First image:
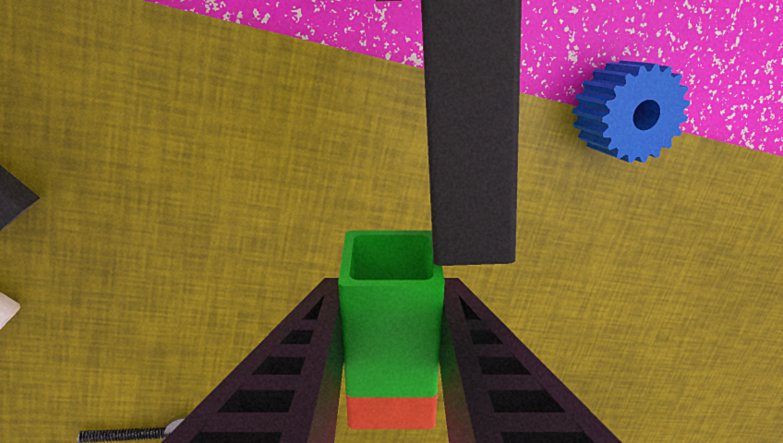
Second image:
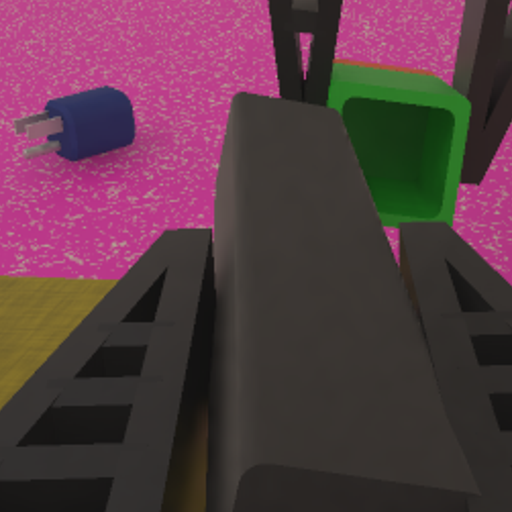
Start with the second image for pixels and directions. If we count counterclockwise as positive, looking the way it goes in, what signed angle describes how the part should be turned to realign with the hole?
4°

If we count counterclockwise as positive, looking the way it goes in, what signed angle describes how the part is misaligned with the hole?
-4°

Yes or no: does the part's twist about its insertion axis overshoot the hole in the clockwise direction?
Yes

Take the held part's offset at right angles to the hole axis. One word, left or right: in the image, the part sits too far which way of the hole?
left

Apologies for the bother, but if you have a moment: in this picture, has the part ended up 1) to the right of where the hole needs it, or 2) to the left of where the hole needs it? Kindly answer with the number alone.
2

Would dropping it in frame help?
Yes

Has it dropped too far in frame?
No

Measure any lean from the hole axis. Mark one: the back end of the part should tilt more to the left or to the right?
left

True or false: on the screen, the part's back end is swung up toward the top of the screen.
False

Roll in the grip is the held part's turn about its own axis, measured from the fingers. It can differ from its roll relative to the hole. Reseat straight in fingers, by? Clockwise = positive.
-13°

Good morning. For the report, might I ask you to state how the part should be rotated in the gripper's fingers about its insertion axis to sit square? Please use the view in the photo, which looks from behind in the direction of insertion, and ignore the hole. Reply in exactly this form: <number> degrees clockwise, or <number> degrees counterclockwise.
13 degrees counterclockwise
